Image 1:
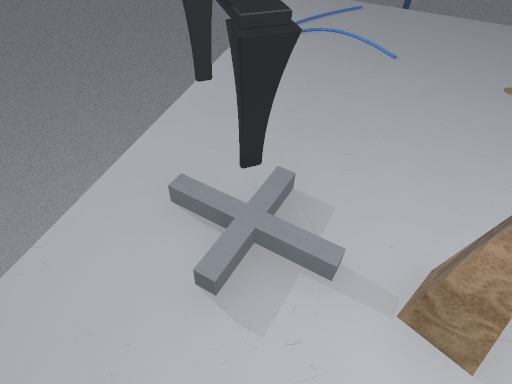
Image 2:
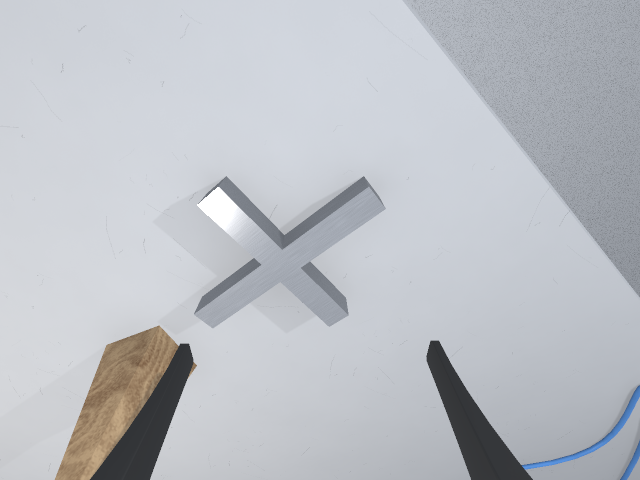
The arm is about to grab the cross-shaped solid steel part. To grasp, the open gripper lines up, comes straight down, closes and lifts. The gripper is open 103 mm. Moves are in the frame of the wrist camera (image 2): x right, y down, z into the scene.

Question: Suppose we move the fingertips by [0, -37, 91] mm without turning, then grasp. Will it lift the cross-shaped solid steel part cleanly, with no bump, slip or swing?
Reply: Yes

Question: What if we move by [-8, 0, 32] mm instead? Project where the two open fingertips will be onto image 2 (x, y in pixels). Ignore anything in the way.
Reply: [201, 330] and [393, 328]

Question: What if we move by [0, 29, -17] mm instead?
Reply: [172, 445] and [443, 440]

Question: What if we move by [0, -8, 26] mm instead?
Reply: [212, 318] and [411, 316]
